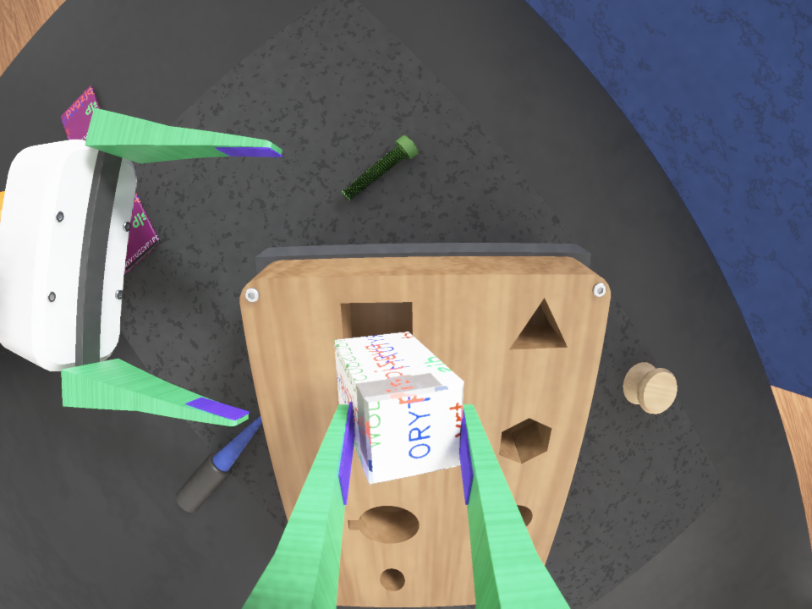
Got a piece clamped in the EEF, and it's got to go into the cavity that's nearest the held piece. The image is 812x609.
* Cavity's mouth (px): [377, 335]
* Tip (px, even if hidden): [372, 370]
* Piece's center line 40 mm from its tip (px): [415, 434]
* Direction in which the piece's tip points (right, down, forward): [-0.31, -0.23, 0.92]
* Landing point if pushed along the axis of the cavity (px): [376, 343]
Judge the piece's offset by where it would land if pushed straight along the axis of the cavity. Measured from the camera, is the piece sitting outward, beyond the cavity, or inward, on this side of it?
Outward
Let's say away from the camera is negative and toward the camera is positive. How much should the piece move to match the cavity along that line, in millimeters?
+3.1 mm
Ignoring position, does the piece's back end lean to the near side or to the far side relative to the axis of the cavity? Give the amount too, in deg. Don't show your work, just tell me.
Near side, 9 deg
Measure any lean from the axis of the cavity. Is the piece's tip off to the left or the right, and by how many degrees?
The left, 17°
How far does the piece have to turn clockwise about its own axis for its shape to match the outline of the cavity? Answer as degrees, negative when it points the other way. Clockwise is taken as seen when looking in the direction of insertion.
-1
